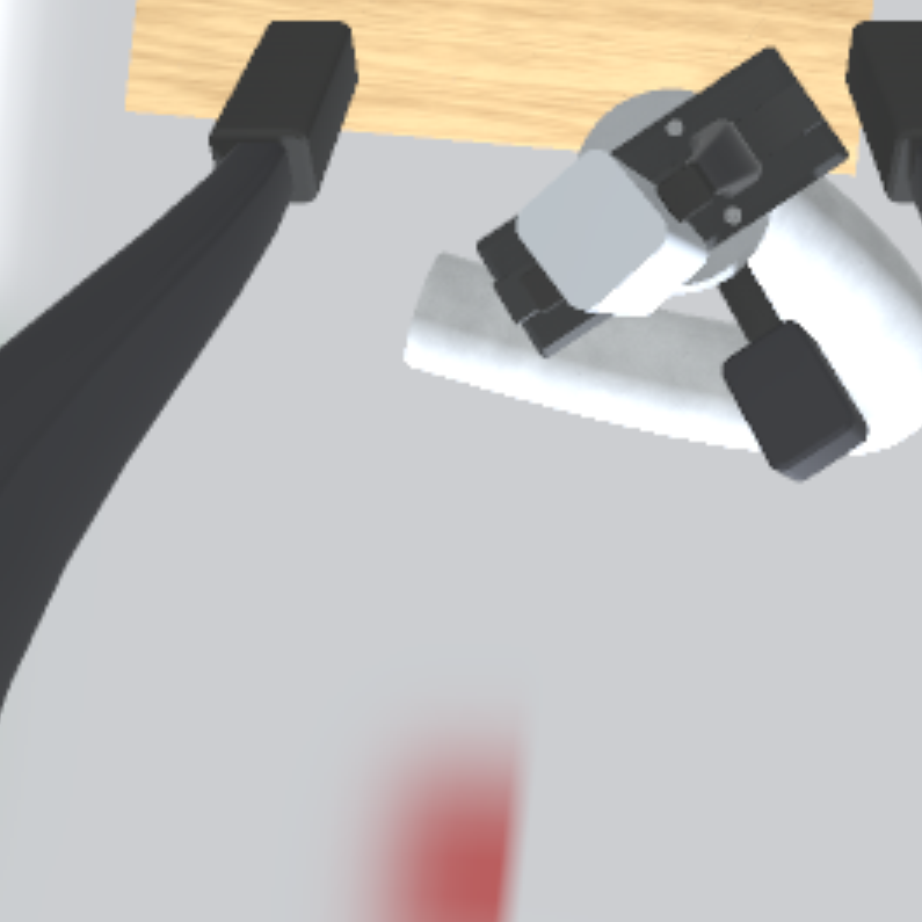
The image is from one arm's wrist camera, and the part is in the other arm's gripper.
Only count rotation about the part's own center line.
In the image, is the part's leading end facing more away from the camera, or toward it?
Toward

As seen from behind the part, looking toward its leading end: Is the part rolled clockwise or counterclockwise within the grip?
Clockwise
